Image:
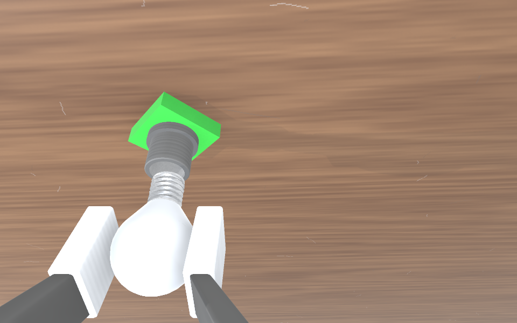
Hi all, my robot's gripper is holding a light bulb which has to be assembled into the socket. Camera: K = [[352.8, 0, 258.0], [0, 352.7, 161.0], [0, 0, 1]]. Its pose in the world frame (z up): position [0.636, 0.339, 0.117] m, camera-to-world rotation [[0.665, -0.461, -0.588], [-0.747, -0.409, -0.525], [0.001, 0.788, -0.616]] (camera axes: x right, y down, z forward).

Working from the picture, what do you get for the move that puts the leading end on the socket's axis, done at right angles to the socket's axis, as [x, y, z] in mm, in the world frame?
[-0.4, 1.3, 0.0]

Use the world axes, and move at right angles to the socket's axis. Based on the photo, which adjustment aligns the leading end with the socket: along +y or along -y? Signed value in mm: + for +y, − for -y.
1.3

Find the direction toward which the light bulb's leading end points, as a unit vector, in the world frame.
[-0.03, -0.01, -1.00]

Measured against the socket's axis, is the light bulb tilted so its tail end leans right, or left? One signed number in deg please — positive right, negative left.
0.4

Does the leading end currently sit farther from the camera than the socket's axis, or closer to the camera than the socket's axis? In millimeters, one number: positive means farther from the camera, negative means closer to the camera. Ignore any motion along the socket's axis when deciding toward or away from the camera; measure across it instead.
0.2

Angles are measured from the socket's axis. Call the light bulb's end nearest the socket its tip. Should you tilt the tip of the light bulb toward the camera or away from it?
toward

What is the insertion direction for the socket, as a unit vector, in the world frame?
[0.00, 0.00, -1.00]

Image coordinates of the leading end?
(168, 180)

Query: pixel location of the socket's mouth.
(167, 172)

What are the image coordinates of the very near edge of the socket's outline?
(169, 161)

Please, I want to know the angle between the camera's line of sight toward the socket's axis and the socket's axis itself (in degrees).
55.0°

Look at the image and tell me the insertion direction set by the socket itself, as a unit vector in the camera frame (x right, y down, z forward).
[0.00, -0.79, 0.62]

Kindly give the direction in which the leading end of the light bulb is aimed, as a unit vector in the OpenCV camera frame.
[-0.02, -0.77, 0.64]

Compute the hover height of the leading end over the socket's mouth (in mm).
4.0 mm

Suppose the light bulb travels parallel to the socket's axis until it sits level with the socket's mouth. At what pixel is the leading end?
(170, 172)

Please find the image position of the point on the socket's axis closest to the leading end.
(165, 179)
